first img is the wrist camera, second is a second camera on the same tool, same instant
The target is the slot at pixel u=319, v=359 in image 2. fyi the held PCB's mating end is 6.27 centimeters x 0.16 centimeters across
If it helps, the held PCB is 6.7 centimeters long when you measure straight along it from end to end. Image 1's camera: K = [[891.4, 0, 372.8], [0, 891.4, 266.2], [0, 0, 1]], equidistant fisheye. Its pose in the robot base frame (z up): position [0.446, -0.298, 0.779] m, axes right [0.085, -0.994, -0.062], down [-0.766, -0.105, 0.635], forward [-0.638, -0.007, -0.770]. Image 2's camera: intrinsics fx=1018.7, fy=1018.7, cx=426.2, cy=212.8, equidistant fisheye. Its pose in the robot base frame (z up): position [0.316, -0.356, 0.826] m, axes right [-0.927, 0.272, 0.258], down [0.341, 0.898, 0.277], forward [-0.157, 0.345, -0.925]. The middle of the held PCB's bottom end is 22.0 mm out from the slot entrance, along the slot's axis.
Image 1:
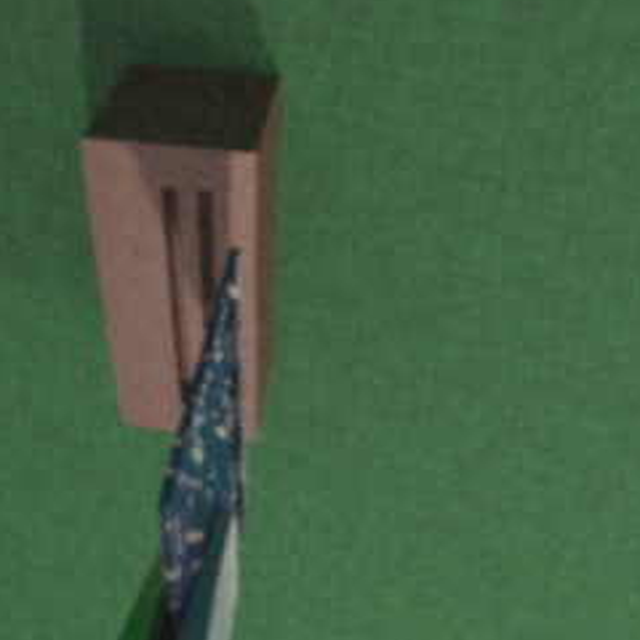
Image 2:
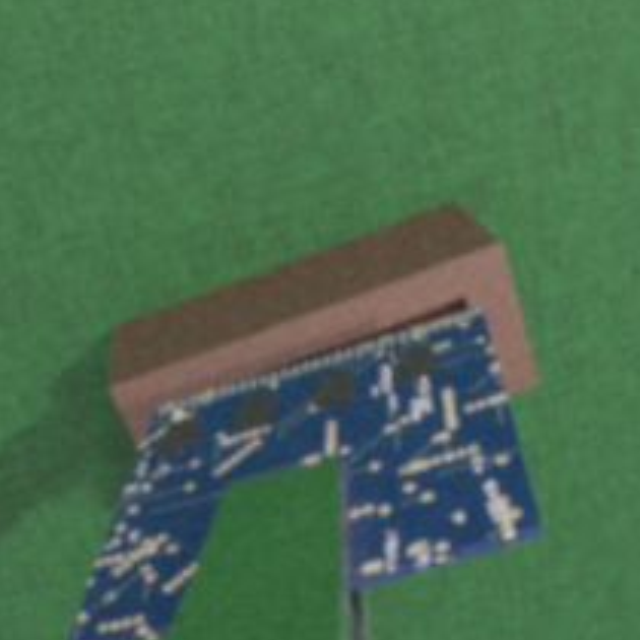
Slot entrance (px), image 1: (209,312)
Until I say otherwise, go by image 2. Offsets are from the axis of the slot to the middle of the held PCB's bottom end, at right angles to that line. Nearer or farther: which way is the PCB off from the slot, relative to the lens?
Nearer
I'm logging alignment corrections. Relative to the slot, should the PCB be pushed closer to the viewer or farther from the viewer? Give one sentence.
It should be pushed farther from the viewer.
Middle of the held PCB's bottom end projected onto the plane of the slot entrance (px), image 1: (256,313)
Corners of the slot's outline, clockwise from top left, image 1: (196,189), (212,191), (221,410), (208,408)
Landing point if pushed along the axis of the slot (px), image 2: (297,317)
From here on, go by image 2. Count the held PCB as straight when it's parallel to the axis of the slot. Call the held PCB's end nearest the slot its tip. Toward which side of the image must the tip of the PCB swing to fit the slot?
Left
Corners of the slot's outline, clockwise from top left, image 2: (168,407), (465,296), (469,309), (174,420)
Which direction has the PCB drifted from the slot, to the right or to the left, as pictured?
It has drifted to the left.
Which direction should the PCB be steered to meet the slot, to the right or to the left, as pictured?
It should be steered to the right.
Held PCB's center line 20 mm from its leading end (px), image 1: (225,453)
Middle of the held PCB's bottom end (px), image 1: (238,388)
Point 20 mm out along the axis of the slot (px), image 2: (337,403)
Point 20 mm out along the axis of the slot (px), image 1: (190,379)
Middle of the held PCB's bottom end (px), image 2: (315,363)
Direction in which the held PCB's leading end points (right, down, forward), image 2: [-0.05, -0.30, 0.95]
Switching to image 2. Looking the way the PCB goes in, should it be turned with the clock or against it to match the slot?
With it
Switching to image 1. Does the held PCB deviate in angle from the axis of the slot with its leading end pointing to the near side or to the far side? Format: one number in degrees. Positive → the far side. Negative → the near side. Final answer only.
12
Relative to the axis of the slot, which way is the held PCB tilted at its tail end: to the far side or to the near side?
Near side
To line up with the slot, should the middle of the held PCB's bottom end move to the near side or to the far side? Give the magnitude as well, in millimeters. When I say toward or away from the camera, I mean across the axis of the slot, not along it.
3 mm to the far side
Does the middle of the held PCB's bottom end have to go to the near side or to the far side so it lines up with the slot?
Far side
